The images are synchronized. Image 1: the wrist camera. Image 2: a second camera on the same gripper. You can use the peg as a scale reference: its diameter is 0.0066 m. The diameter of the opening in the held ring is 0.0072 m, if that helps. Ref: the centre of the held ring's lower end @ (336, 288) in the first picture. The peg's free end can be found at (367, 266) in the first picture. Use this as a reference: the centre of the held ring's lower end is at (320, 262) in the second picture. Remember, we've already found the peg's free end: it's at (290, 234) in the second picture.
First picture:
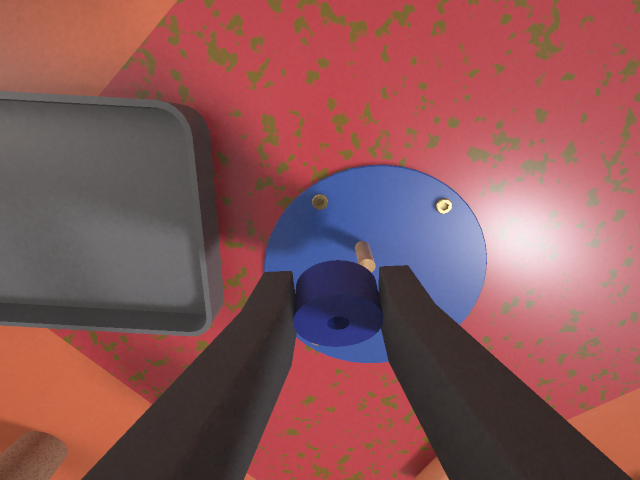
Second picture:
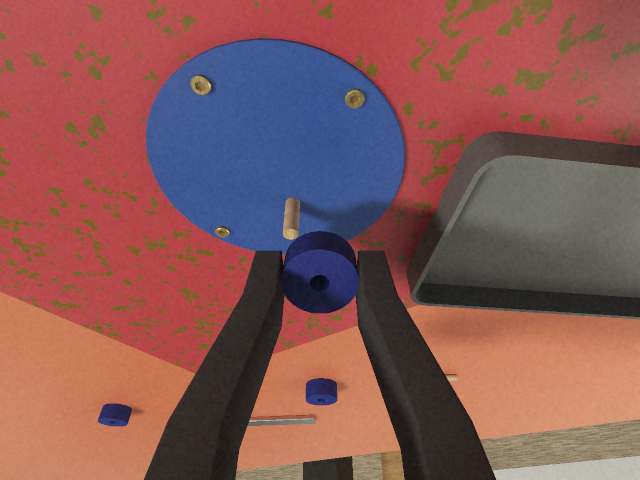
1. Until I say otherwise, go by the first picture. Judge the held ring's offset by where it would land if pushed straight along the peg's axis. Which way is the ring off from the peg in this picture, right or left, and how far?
Left, 12.6 mm
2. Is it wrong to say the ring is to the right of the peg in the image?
Yes
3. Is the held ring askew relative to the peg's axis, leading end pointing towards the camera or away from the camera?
towards
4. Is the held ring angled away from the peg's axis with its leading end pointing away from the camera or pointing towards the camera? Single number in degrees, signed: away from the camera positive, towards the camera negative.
-19
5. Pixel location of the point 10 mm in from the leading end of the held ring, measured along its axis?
(337, 312)
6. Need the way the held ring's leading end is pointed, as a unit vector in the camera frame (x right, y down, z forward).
[-0.02, -0.64, 0.77]
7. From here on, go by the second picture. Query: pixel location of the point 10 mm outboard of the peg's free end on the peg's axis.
(289, 252)
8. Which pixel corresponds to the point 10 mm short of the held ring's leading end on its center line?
(319, 276)
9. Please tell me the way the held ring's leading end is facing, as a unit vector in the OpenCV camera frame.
[0.02, -0.48, 0.88]
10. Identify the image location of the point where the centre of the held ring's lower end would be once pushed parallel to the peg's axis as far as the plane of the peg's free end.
(320, 233)
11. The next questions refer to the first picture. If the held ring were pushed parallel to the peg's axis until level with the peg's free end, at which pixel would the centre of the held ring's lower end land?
(335, 268)
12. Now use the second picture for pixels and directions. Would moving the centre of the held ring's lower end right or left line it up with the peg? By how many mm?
left, 12.6 mm
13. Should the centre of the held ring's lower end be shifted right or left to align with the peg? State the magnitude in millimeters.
left, 12.6 mm
